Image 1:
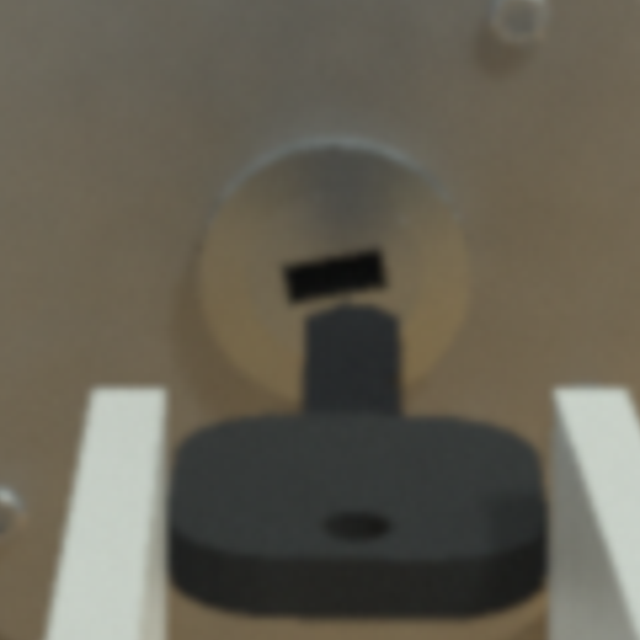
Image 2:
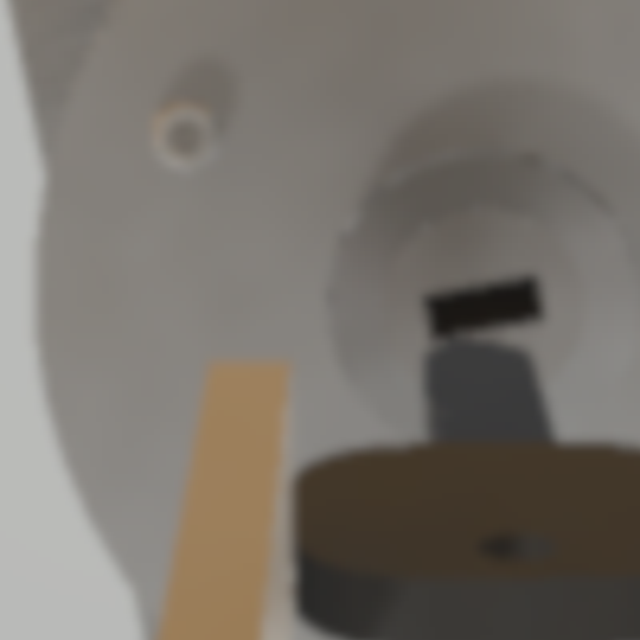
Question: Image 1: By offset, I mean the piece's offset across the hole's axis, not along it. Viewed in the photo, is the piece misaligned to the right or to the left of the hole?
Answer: Right
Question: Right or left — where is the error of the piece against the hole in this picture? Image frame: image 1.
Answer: Right
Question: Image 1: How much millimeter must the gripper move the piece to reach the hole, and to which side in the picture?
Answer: 1.4 mm to the left
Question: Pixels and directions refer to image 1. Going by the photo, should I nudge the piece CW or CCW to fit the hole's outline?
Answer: Nudge it 11° CCW.
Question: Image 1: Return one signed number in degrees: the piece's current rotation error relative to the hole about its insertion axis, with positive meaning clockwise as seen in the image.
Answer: 11
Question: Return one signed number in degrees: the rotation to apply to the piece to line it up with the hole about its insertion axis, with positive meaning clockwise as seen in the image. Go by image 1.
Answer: -11
